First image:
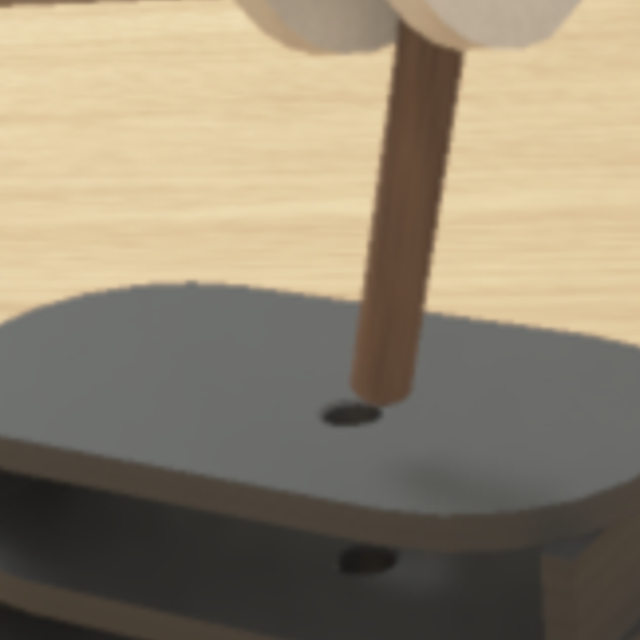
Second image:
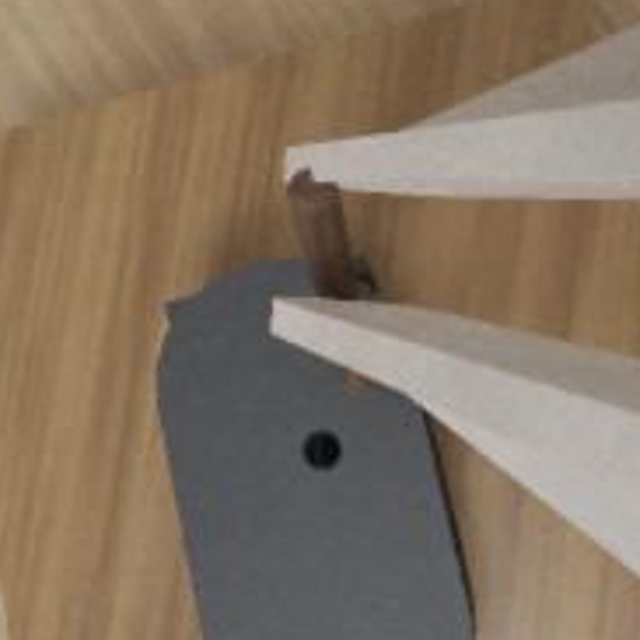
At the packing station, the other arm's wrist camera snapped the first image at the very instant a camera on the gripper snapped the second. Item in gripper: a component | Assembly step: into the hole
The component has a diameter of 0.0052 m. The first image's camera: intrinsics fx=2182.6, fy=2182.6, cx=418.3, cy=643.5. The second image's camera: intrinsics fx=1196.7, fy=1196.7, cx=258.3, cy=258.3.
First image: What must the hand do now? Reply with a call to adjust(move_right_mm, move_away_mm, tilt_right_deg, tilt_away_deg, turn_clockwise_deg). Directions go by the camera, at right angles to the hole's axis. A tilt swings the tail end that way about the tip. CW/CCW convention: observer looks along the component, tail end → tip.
adjust(-2.5, 11.7, -11, 13, 0)
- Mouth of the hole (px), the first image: (352, 412)
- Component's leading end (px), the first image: (379, 392)
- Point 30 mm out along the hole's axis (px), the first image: (320, 79)
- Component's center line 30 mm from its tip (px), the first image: (427, 64)
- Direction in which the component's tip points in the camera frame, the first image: [-0.13, 0.73, 0.67]
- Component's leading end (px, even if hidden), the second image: (359, 378)
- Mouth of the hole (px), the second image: (322, 449)
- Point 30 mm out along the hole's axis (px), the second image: (289, 449)
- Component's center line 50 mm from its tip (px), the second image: (319, 217)
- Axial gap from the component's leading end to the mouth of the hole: 6.7 mm
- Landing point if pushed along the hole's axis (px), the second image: (364, 381)
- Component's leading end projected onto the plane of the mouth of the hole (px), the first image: (386, 465)
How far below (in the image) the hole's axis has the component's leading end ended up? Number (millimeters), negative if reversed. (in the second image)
-10.1
